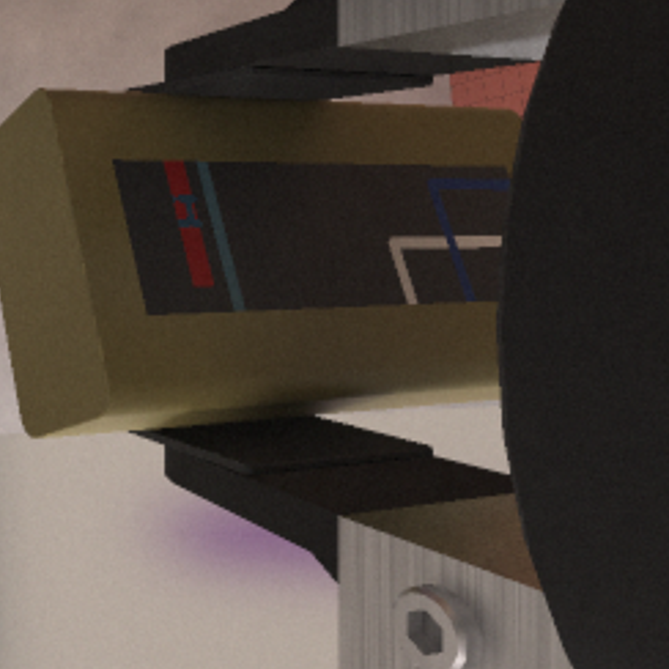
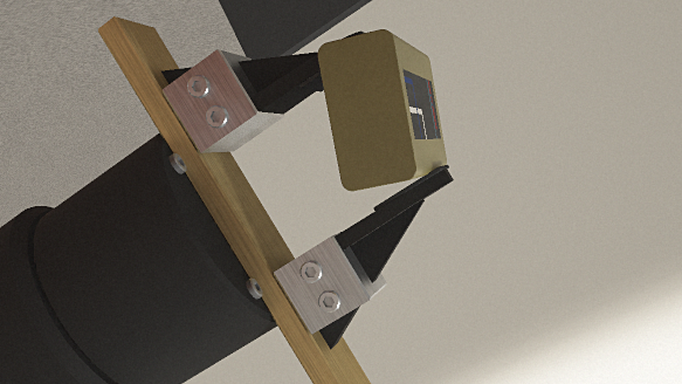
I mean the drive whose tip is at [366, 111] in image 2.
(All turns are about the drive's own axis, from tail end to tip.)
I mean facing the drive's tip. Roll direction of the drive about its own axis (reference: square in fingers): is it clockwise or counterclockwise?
Clockwise
